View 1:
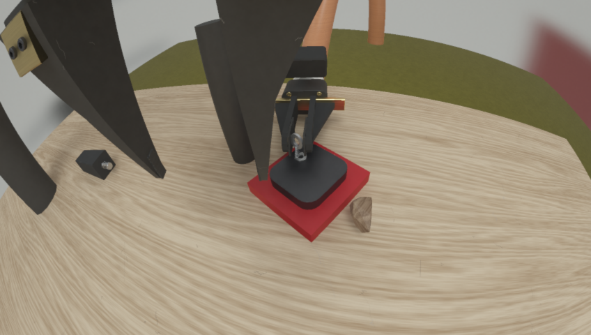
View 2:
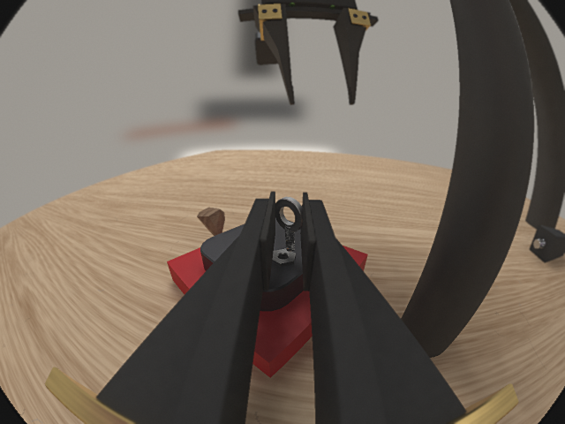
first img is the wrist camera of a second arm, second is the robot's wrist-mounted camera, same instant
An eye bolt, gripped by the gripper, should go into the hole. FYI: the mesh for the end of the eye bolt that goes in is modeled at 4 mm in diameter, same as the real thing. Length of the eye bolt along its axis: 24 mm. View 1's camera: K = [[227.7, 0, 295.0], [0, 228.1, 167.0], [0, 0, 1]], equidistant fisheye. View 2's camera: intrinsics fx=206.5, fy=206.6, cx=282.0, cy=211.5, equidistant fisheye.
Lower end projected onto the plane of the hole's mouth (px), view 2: (290, 253)

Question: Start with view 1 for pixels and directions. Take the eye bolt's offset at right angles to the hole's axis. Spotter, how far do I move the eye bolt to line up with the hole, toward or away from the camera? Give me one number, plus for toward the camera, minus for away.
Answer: -1 mm

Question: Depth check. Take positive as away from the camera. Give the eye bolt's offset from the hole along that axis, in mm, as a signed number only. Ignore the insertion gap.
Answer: -1
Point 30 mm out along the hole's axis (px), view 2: (284, 187)
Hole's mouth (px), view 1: (300, 156)
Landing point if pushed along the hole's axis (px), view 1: (297, 157)

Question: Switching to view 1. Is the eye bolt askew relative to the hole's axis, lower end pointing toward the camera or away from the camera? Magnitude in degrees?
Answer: Toward, 3°

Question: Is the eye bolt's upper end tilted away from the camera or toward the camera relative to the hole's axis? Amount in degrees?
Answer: Away, 3°
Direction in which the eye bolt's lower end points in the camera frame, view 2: [0.05, 0.91, 0.42]

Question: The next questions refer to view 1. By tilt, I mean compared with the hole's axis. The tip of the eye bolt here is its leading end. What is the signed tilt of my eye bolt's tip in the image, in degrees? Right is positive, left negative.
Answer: -4°
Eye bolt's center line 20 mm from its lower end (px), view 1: (296, 137)
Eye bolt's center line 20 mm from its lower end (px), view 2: (288, 206)
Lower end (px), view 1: (297, 156)
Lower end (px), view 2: (290, 249)
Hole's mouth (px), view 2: (283, 255)

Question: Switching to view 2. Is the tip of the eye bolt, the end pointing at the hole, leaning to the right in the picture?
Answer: Yes

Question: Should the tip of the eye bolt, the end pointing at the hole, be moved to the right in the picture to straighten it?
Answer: No
